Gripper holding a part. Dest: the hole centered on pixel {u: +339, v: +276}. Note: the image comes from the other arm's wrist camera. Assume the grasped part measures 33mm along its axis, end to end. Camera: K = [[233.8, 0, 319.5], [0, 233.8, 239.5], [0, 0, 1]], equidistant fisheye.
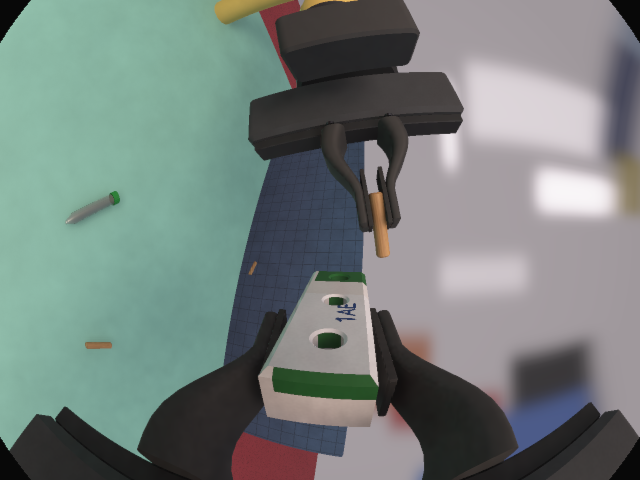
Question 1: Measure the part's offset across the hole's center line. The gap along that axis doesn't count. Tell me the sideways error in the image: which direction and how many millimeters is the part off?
Right, 20.0 mm
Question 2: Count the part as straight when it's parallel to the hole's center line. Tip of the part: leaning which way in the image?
Right
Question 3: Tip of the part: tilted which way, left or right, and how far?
9.1° to the right
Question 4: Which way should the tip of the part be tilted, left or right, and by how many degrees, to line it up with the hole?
Left, 9.1 degrees
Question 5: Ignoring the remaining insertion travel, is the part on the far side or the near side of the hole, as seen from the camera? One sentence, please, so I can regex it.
It is on the far side.
